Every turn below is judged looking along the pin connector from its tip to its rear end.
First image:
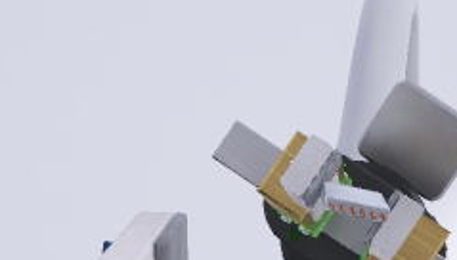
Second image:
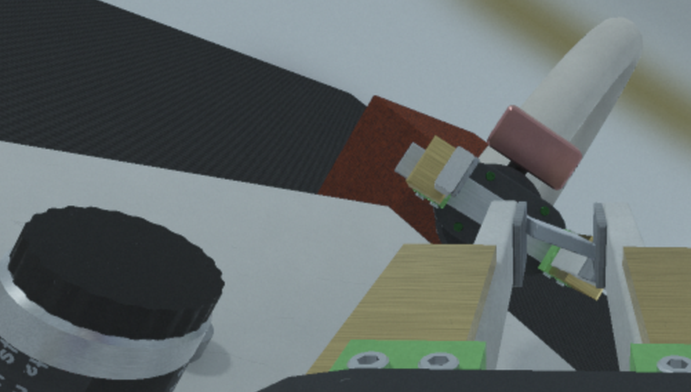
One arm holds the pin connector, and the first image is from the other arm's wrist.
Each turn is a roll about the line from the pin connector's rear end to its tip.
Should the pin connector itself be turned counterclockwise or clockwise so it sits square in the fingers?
clockwise
